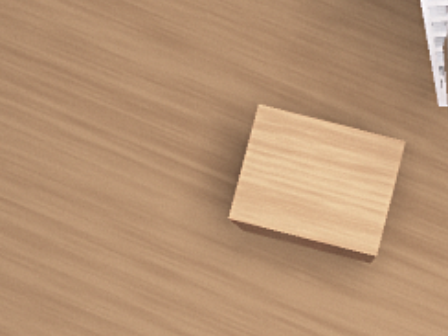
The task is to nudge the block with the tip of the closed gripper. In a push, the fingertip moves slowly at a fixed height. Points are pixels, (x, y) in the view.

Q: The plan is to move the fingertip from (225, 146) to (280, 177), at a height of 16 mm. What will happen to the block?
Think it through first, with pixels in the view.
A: In the view, it goes mostly right.
The center of mass is at (318, 189). Projected to the push's height, it's at (319, 195).
The push's line passes through the center of mass.
Pushing right, through the center of mass, slides it with almost no turn.
Answer: It slides along with almost no turn.
